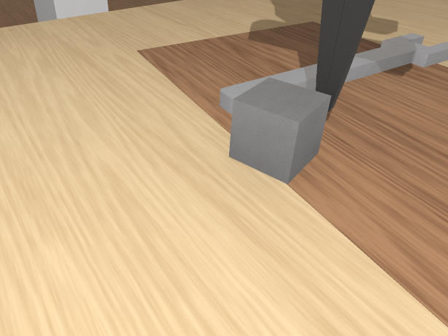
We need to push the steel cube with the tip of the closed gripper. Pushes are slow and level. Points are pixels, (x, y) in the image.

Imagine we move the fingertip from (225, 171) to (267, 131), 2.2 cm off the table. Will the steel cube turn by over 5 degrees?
No.
